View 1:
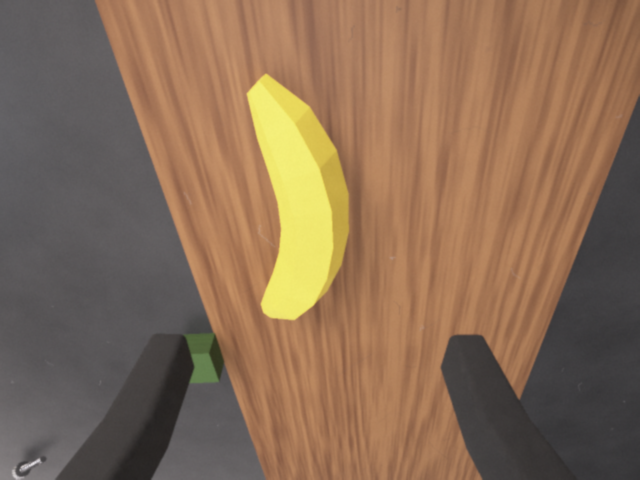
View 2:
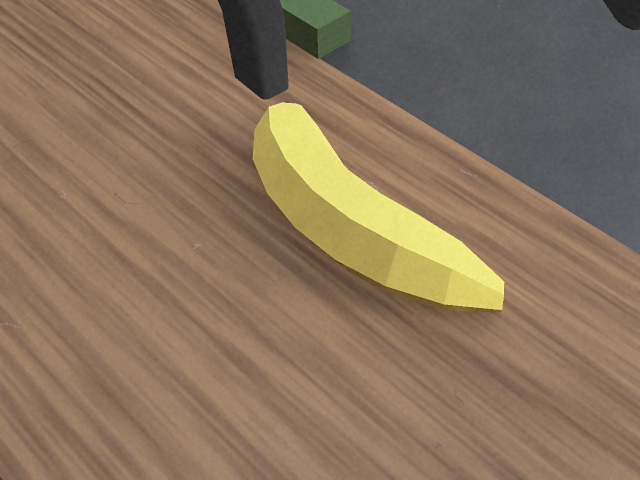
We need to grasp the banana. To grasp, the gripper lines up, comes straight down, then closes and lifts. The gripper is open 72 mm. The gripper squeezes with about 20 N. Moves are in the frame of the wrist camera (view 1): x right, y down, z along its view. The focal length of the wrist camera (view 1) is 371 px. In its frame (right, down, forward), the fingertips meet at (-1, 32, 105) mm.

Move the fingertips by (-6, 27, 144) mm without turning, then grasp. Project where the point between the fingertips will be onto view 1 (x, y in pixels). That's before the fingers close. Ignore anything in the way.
(309, 327)

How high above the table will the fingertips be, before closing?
8 mm

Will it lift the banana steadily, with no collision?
No

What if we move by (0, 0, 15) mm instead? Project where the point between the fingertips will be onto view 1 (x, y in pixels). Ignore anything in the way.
(318, 337)

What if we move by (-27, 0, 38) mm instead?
(247, 323)
